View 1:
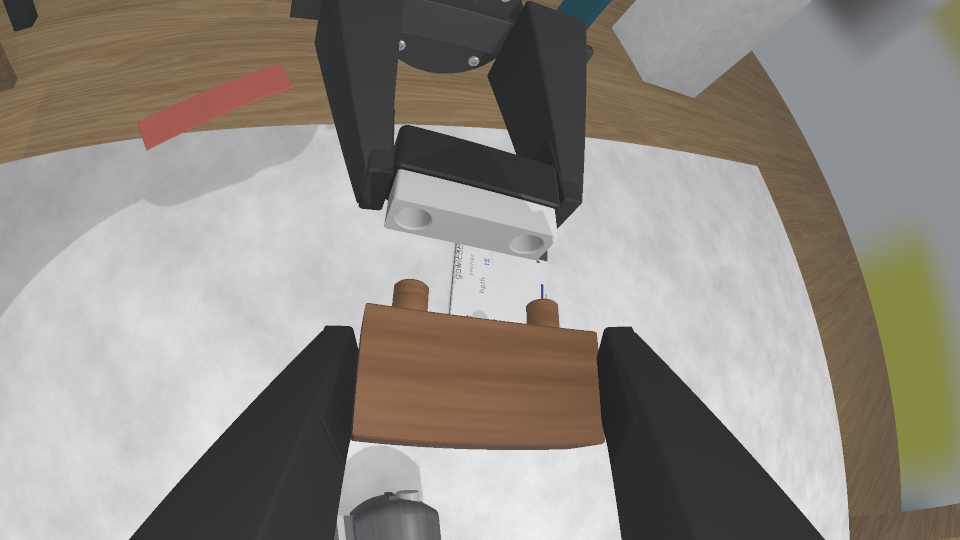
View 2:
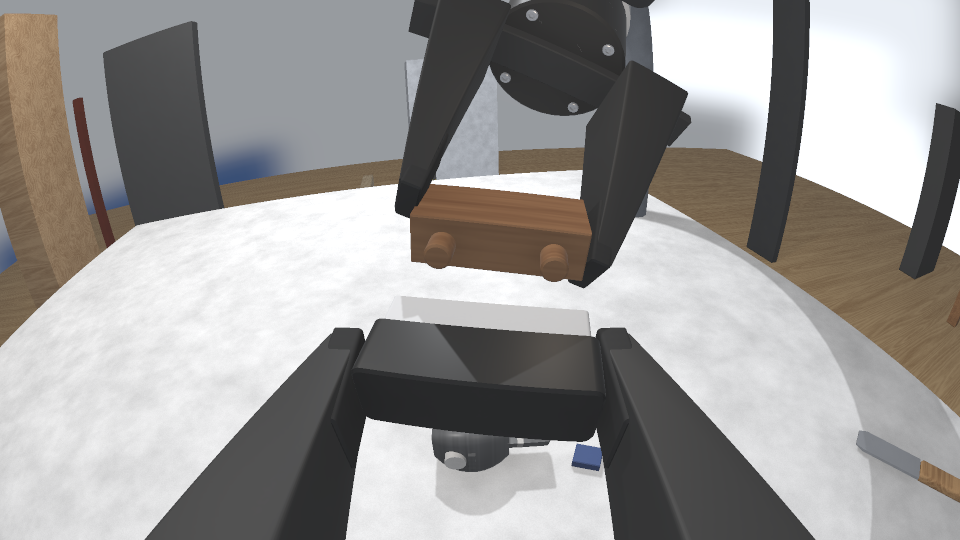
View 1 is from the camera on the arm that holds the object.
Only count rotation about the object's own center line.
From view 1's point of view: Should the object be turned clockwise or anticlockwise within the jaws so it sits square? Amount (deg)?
18° anticlockwise
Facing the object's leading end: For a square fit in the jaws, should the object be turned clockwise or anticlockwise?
clockwise
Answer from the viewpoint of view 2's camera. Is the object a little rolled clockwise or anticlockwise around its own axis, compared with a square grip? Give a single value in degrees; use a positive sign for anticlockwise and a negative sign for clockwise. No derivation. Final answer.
18
